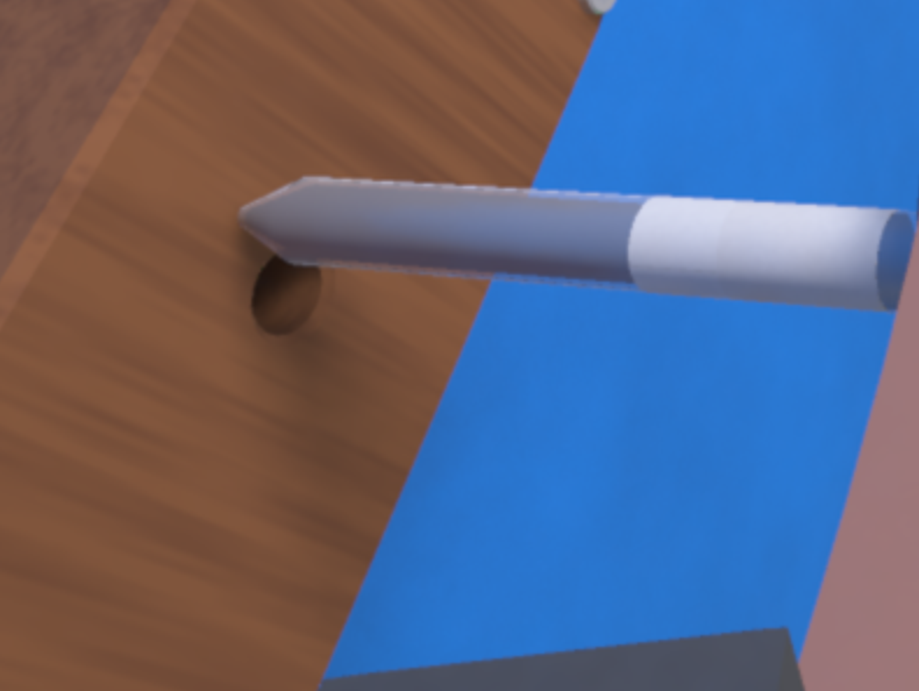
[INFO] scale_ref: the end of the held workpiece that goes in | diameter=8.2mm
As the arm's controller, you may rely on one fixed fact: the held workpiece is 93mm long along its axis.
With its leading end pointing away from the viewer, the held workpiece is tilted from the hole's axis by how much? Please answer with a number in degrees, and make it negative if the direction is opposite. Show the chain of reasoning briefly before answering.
If it were straight, the held workpiece would be seen about 42° from end-on
It's seen about 45° from end-on
Its back end leans 45 - 42 = 3° away from the viewer, so its leading end points toward the viewer
Answer: -3
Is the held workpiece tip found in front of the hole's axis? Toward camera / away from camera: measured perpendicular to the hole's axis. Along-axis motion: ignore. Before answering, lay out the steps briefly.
Leading end at (245, 216), hole at (294, 292)
Gap along the axis ≈ 0.2 mm
Pushed straight in, it lands at (244, 216)
Its miss has a component of 67.5 px toward the viewer
Scale that way ≈ 7.95 px/mm
Offset = 67.5 / 7.95 = 8.5 mm
Answer: Yes
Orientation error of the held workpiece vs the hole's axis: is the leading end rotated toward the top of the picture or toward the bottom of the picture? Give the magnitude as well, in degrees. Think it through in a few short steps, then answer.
Leading end at (245, 216)
50 mm back along its center line: (692, 247)
If it were straight, that would be at (675, 264)
The difference has a component of 20.2 px toward the top of the picture
At about 11.99 px/mm, that's 20.2 / 11.99 = 1.7 mm
Its back end leans asin(1.7 / 50) = 2° that way, so its leading end points toward the bottom of the picture
Answer: Down, 2 degrees
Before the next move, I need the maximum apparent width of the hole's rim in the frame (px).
92 px
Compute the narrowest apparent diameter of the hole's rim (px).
65 px
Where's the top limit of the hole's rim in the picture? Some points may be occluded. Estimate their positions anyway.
(305, 248)
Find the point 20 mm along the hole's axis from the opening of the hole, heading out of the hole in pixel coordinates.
(449, 313)
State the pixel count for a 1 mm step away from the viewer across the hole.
7.6
